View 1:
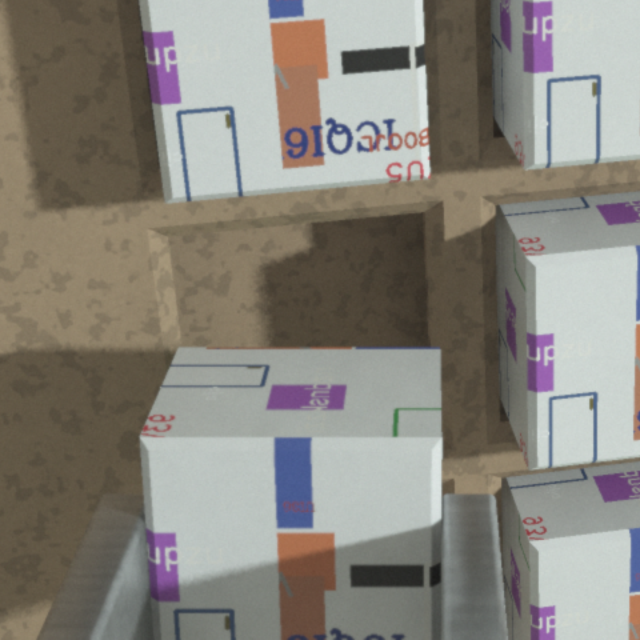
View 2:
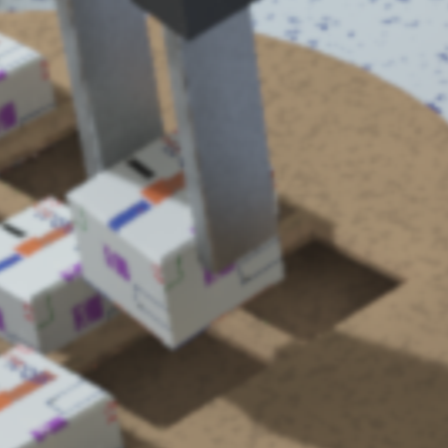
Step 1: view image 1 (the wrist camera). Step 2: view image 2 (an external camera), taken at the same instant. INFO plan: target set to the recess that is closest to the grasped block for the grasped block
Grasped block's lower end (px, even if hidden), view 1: (313, 461)
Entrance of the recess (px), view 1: (308, 344)
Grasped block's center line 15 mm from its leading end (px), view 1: (302, 528)
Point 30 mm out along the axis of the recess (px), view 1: (331, 483)
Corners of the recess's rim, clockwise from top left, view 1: (167, 242), (426, 217), (436, 437), (195, 464)
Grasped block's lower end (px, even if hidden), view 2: (184, 281)
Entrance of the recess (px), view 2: (170, 361)
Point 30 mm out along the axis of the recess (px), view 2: (149, 234)
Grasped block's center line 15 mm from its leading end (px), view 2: (175, 225)
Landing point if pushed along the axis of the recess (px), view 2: (195, 351)
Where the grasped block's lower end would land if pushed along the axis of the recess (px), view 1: (302, 386)
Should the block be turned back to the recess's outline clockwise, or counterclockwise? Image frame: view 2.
counterclockwise
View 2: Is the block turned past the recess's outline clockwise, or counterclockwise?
clockwise
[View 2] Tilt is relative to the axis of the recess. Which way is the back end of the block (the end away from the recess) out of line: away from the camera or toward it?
Toward it
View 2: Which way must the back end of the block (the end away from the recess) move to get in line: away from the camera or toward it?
Away from the camera
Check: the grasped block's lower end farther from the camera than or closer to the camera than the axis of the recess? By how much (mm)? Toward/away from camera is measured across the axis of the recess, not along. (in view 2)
2 mm farther
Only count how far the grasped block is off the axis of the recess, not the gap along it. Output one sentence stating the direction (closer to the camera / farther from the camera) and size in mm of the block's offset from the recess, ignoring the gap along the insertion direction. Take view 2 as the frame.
The block is 2 mm farther from the camera.
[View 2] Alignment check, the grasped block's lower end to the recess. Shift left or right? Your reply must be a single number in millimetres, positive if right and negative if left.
-5
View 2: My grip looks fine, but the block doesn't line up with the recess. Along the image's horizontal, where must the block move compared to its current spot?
To the left of it.
